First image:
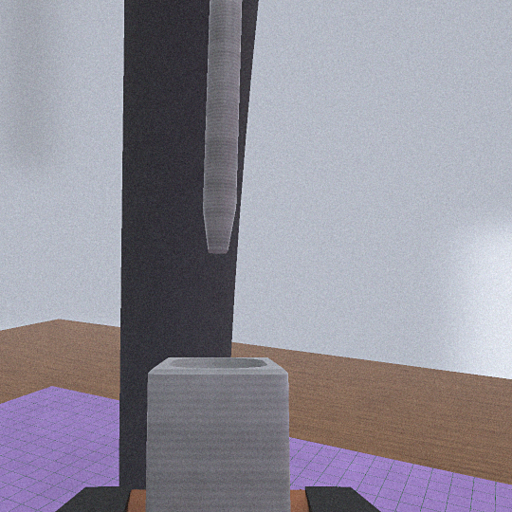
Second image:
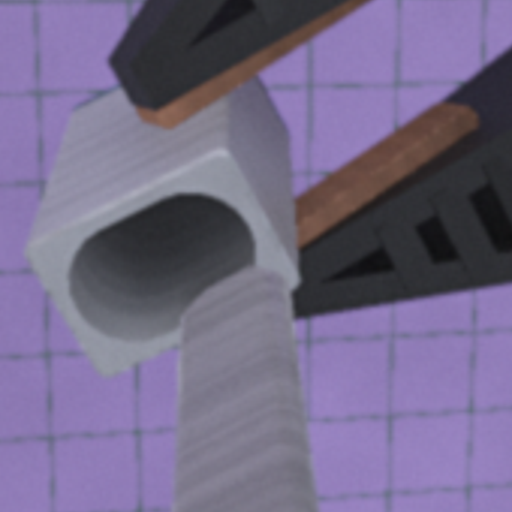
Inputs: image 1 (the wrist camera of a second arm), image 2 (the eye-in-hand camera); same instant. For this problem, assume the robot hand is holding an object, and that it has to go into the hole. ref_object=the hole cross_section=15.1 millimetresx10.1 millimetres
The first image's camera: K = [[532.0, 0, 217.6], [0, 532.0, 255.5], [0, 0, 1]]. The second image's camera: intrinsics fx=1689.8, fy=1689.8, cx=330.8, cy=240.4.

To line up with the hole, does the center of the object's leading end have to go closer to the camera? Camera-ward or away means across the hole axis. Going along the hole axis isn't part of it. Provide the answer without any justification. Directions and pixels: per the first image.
No
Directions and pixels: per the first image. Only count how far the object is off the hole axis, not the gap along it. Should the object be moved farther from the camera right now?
Yes
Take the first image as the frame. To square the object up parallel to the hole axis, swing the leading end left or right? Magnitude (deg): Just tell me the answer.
1.7° right
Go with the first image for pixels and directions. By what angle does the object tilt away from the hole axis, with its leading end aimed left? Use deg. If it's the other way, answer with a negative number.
1.7
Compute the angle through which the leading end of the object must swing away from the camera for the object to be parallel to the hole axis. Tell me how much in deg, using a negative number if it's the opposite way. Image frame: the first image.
-2.6
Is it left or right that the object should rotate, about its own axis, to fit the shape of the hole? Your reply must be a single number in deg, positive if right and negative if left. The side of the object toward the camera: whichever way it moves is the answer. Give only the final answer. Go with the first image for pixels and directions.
-1.1
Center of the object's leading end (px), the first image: (217, 251)
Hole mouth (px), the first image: (218, 362)
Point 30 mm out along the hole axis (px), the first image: (218, 95)
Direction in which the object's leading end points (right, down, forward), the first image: [-0.03, 1.00, -0.08]
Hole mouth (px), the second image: (162, 268)
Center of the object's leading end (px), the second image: (234, 288)
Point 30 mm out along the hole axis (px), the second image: (137, 452)
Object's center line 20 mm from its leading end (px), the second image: (239, 402)
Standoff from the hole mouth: 11 mm
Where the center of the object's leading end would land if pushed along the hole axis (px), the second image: (235, 232)
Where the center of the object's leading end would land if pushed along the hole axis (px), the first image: (217, 367)
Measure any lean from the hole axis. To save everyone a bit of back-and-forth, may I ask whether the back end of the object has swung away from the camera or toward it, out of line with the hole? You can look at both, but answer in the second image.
Toward
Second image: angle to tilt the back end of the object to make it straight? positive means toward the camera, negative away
-2.9°
